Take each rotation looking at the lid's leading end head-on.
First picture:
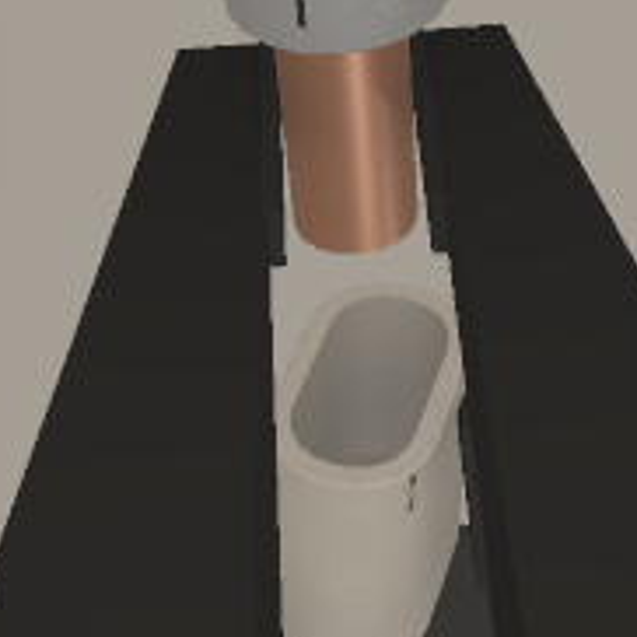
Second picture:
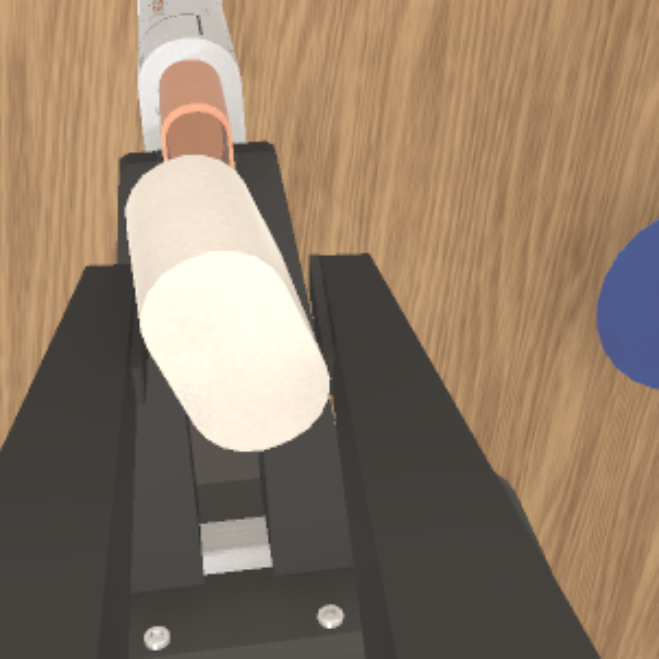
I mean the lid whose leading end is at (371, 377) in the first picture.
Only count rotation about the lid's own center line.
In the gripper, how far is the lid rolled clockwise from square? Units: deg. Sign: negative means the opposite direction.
+23
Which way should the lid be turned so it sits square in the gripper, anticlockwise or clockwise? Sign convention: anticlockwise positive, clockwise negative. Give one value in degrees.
+23
